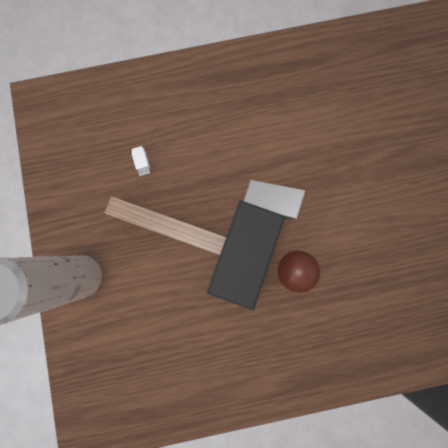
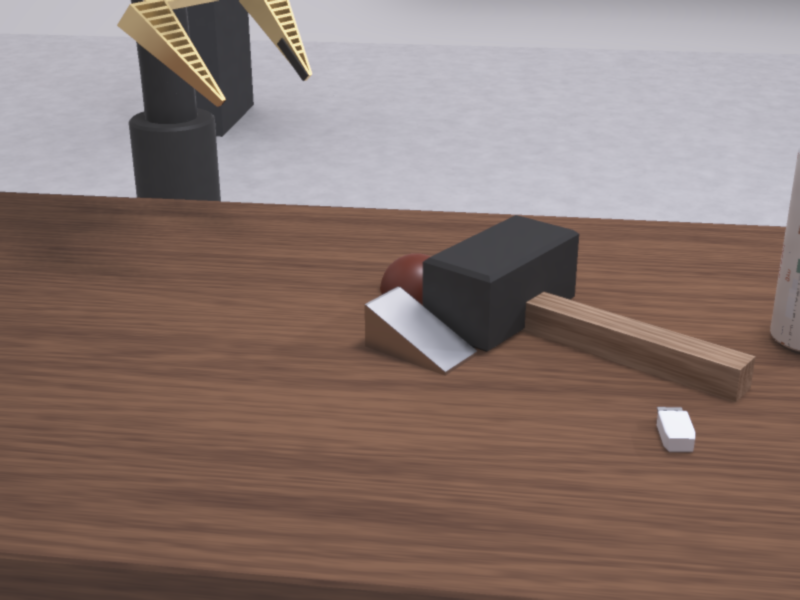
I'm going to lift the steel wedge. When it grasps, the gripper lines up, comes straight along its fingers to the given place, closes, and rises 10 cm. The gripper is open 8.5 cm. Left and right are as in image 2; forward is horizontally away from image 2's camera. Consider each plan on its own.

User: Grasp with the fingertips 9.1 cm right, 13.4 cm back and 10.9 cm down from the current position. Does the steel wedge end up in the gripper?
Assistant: Yes.

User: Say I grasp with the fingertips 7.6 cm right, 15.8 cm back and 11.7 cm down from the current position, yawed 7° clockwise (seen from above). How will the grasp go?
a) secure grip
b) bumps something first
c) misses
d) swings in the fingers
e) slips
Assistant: b

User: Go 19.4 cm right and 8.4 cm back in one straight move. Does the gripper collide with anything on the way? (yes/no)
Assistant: no

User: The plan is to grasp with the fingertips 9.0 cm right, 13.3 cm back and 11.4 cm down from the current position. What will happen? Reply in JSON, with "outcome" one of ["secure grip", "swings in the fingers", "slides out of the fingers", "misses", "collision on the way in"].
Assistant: {"outcome": "secure grip"}

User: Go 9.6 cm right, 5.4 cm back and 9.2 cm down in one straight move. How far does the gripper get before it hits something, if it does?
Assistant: All the way
